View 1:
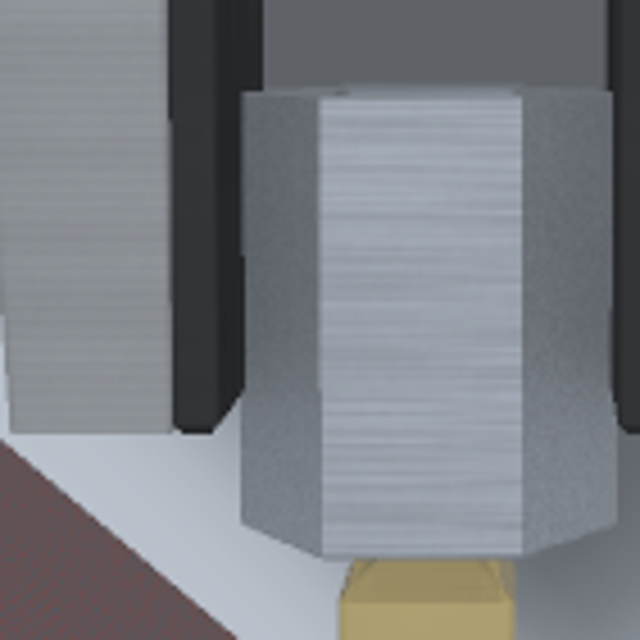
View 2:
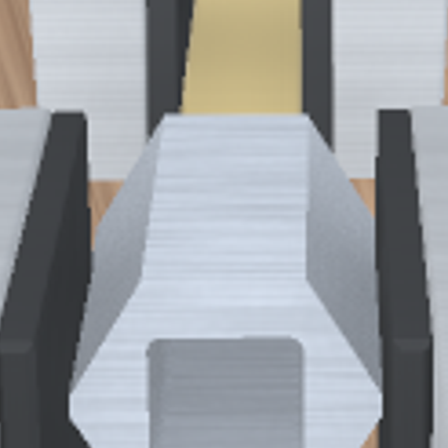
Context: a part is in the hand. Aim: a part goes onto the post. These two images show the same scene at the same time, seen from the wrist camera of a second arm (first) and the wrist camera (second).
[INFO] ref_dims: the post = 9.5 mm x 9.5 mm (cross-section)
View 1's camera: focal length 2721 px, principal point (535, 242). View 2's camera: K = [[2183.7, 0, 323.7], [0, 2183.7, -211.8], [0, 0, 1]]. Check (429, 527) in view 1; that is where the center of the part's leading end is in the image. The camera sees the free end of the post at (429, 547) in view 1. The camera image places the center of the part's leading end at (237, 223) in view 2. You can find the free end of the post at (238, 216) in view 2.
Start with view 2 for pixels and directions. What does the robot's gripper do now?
It's lined up and straight, so guide it straight on.
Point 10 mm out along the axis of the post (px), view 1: (428, 365)
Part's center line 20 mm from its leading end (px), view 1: (428, 161)
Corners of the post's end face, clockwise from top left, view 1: (363, 533), (500, 533), (498, 562), (354, 562)
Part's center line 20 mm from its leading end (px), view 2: (228, 373)
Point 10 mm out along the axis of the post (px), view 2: (233, 285)
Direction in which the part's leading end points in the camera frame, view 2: [-0.01, -0.30, 0.95]
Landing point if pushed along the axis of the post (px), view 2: (238, 216)
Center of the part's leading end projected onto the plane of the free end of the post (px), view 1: (429, 547)
